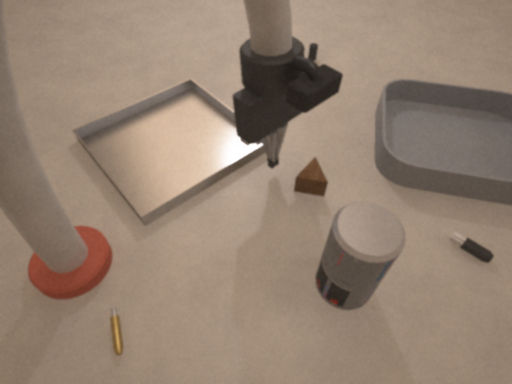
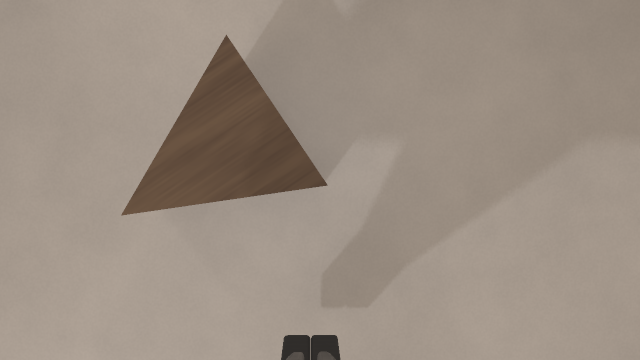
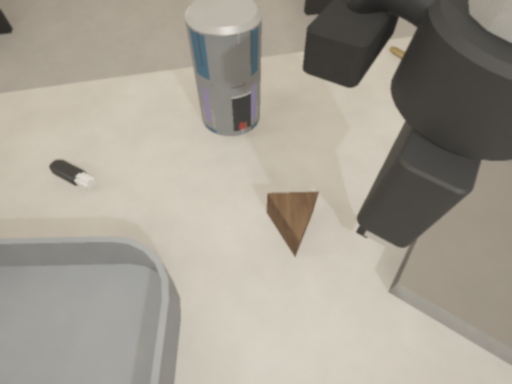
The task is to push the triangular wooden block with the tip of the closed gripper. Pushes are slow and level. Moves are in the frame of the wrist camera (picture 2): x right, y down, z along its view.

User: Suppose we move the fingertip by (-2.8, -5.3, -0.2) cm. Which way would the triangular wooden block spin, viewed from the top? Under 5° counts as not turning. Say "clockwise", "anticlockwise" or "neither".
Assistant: clockwise

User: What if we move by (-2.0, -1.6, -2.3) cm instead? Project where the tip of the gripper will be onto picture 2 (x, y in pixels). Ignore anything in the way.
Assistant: (221, 317)

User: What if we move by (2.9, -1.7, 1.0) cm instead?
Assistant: (410, 283)

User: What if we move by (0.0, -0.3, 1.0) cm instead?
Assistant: (311, 331)

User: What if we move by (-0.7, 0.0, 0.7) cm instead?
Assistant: (286, 344)
